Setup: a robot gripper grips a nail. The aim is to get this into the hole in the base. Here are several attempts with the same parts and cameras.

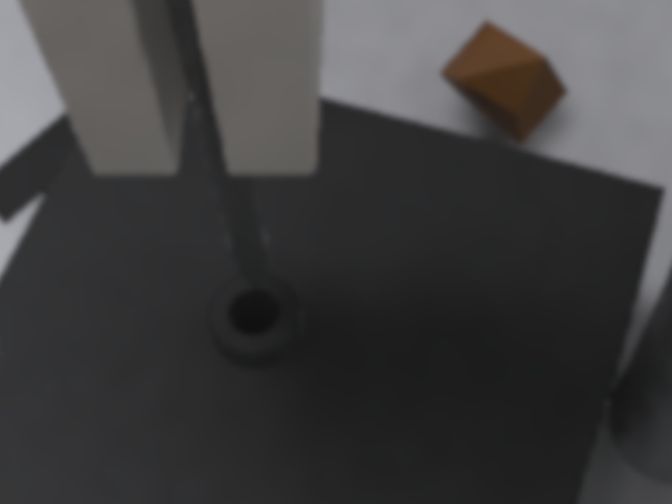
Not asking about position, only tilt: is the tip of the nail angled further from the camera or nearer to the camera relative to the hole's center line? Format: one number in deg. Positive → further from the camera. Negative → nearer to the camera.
-1

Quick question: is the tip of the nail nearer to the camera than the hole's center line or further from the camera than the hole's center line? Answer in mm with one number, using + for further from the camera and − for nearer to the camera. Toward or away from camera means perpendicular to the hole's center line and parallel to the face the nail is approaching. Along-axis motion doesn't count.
1

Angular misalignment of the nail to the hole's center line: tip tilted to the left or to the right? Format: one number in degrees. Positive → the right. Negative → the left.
0
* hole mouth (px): (253, 312)
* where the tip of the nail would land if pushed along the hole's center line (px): (261, 299)
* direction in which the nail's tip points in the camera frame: [0.02, 0.55, 0.83]

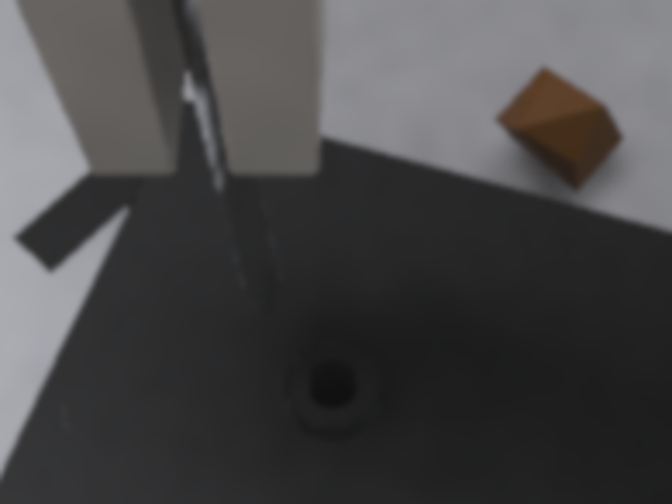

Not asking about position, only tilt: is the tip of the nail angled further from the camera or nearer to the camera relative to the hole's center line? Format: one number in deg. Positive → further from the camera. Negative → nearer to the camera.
-7

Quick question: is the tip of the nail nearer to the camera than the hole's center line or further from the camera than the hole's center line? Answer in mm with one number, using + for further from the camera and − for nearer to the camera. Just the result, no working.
7

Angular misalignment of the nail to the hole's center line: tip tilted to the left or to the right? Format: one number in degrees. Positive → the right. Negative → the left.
1
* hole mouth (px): (332, 383)
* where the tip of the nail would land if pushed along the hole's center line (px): (273, 333)
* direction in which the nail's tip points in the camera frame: [0.05, 0.63, 0.78]

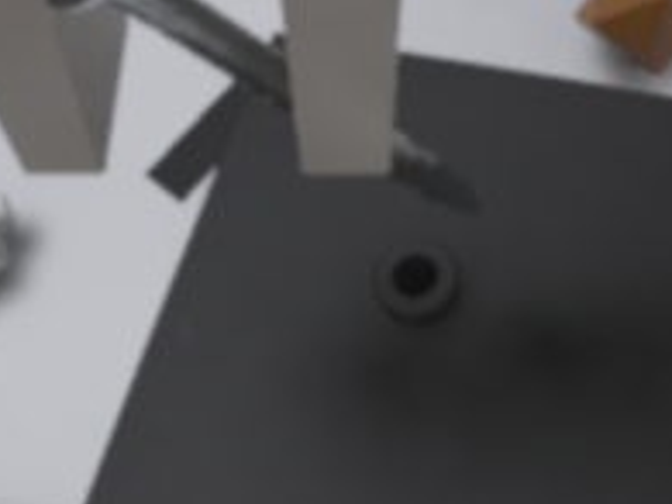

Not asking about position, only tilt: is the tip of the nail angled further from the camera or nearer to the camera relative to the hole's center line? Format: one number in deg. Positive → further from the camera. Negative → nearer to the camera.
1

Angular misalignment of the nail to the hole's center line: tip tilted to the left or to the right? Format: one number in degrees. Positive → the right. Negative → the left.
20
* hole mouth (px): (415, 275)
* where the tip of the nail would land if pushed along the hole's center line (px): (498, 268)
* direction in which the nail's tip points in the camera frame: [0.49, 0.30, 0.82]

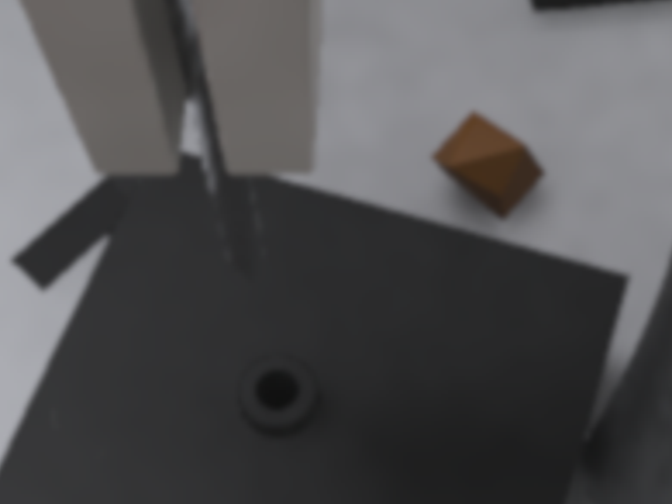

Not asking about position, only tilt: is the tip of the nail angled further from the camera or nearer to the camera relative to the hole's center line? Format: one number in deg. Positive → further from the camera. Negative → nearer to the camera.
0

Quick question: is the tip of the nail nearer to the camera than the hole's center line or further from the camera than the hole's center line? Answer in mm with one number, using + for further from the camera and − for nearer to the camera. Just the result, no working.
0

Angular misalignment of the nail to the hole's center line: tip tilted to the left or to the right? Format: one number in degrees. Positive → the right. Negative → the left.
0
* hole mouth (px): (277, 389)
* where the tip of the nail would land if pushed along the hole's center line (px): (277, 390)
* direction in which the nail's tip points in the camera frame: [0.00, 0.53, 0.85]

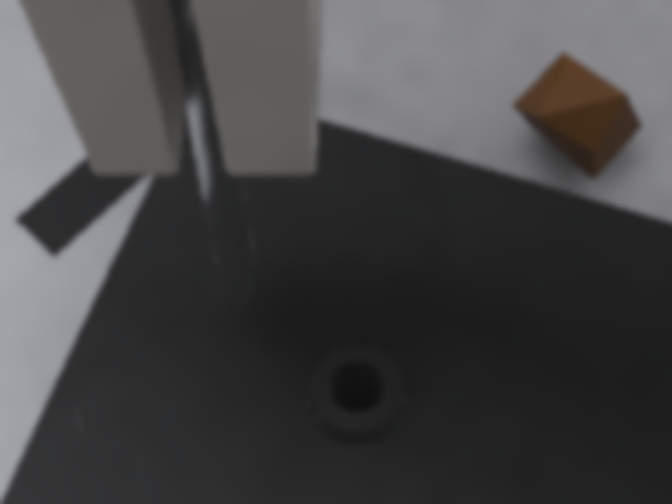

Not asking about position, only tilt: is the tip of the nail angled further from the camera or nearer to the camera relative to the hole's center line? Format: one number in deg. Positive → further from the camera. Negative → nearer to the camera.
-9

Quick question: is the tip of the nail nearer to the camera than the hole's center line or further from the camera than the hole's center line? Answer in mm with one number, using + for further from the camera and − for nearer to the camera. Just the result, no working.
10
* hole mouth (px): (356, 387)
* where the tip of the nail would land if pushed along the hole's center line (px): (243, 313)
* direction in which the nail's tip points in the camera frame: [-0.02, 0.62, 0.78]
